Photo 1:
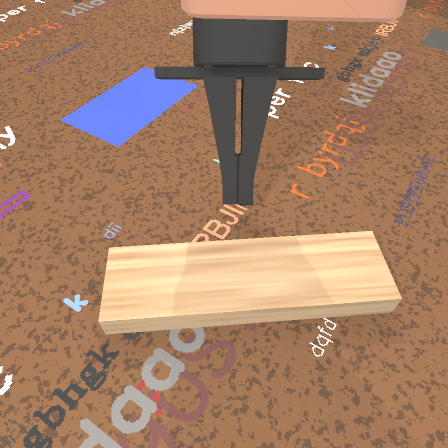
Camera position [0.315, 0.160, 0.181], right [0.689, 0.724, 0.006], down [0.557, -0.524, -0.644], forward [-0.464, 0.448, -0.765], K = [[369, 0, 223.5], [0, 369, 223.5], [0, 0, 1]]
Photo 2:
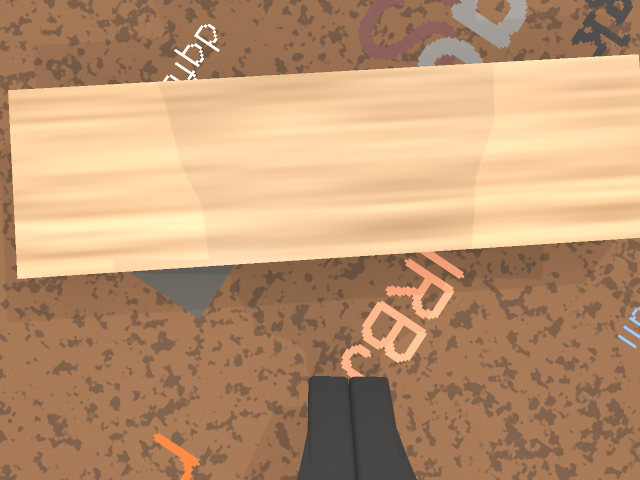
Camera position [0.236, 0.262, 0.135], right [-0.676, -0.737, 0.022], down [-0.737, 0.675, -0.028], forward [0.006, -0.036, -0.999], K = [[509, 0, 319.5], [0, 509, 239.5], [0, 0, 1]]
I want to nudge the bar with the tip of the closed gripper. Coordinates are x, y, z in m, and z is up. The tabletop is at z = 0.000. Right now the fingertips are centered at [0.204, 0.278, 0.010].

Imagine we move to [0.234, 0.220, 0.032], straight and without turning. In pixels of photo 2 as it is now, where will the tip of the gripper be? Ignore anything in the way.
[463, 120]

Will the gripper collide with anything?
No.

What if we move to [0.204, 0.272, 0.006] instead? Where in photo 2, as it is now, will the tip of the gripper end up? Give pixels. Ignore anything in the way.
[364, 371]

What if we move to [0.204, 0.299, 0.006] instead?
[285, 446]

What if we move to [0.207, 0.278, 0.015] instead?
[341, 390]
